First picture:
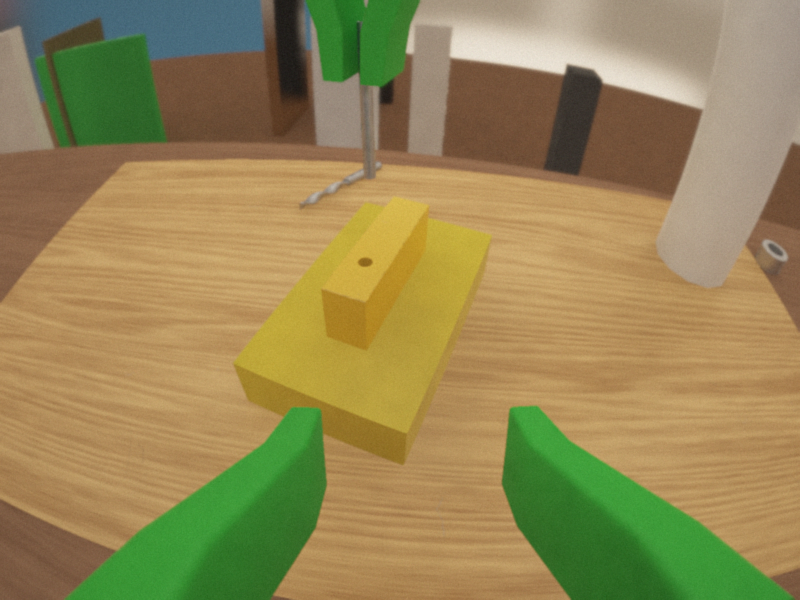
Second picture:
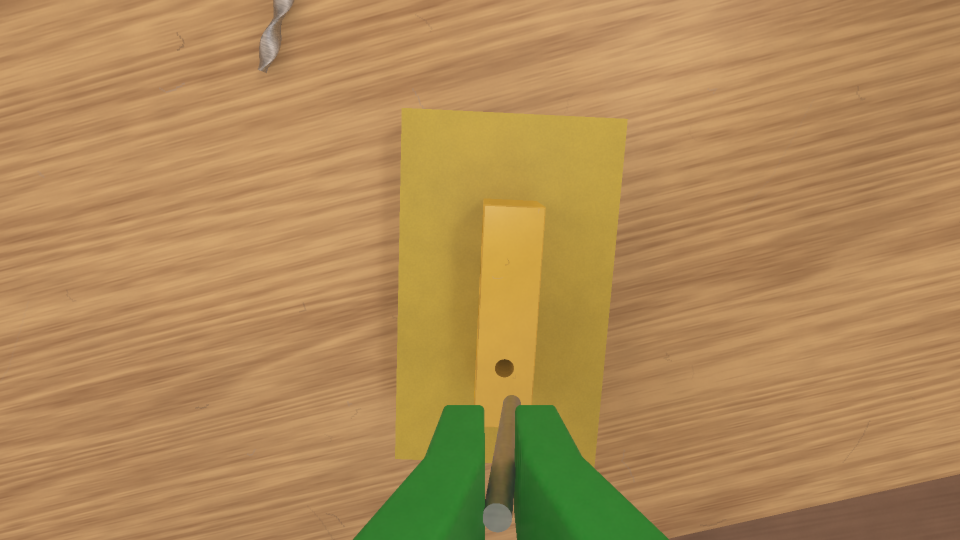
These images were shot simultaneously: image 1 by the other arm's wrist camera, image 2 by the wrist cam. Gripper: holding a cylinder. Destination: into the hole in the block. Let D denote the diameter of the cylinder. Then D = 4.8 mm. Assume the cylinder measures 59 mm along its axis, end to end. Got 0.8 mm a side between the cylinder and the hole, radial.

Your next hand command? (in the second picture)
Swing the cylinder's tail end 4.7° right and 7.9° away from the camera, pivoting on its tip. Move the cylinder 0.9 mm left and 5.0 mm away from the camera. Then slide it straight in.
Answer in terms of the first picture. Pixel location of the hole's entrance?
(365, 262)
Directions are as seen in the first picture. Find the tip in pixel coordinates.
(370, 177)
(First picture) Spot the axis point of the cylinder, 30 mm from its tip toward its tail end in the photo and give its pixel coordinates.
(366, 100)
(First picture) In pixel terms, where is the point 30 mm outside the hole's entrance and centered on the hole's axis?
(364, 202)
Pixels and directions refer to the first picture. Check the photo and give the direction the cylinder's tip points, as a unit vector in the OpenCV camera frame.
[0.02, 0.81, 0.59]
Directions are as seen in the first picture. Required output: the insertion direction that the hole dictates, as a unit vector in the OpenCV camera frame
[-0.04, 0.71, 0.70]
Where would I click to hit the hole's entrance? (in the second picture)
(504, 368)
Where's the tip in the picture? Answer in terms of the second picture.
(512, 403)
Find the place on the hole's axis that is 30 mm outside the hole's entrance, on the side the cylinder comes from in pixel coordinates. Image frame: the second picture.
(509, 407)
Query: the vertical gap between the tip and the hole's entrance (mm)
38.9 mm
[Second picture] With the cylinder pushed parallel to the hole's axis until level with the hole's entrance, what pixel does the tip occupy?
(505, 354)
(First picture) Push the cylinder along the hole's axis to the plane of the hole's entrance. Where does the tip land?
(370, 255)
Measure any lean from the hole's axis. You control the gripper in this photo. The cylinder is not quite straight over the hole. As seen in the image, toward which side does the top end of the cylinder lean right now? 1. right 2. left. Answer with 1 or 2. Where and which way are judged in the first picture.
2
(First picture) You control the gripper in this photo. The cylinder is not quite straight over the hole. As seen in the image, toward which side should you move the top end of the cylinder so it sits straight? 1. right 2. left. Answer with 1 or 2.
1
